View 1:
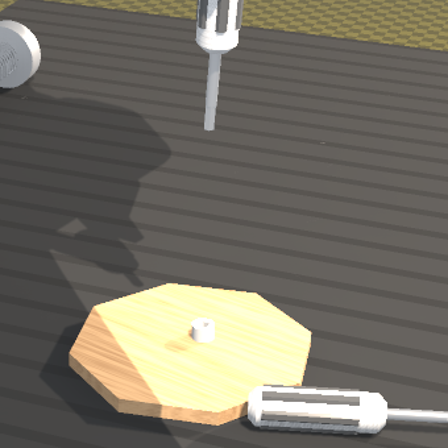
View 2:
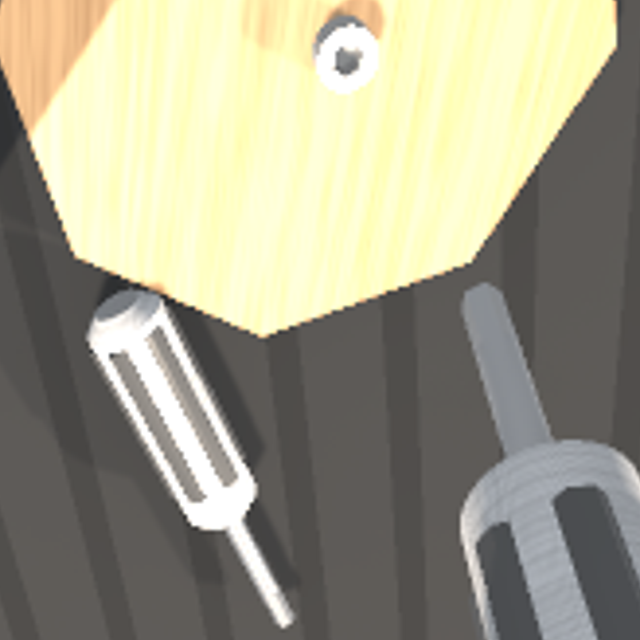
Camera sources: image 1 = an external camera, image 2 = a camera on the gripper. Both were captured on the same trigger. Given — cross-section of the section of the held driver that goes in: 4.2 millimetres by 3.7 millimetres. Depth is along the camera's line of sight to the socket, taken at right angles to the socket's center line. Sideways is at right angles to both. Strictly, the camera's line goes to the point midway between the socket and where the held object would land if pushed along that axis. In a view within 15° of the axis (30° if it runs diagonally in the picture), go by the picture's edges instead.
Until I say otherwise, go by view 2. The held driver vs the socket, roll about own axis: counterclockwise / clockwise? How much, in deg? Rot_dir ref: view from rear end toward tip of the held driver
Unclear from this view: probably between 13 deg clockwise and 18 deg counterclockwise. I'd look again from closer, or from another side.
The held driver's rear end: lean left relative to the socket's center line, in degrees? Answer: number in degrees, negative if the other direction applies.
5
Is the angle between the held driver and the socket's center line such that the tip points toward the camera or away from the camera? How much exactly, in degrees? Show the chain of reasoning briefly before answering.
If it were straight, the held driver would be seen about 30° from end-on
It's seen about 33° from end-on
Its rear end leans 33 - 30 = 3° away from the camera, so its tip points toward the camera
So: Toward, 3 deg
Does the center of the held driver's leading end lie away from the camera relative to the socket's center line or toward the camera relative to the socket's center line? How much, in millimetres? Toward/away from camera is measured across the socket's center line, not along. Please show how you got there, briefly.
View 2: tip at (480, 299), socket at (347, 59)
View 1: tip at (208, 128), socket at (203, 324)
Let g be the gap along the axis, d the offset away from view 2's camera, and s the offset to the right in view 2
s ≈ 0.1 mm
In view 2 it looks 27.6 mm out along the axis: 0.33 g + 0.94 d = 27.6
In view 1 it looks 72.9 mm out along the axis: 0.86 g + 0.05 d + 0.51 s = 72.9
Solving: g = 84.7 mm, d = -0.4 mm
So: Toward, 0.4 mm
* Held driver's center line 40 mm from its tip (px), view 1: (217, 28)
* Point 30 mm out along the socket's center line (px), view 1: (205, 258)
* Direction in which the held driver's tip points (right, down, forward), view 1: [-0.05, 0.82, 0.56]
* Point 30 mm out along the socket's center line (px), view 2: (384, 125)
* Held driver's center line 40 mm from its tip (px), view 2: (561, 547)
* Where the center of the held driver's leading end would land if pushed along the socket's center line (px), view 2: (347, 58)
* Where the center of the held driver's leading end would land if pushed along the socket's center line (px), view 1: (202, 323)
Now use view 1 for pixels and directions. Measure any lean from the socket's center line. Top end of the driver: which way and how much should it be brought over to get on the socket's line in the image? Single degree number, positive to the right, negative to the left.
-3°
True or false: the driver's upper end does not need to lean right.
true
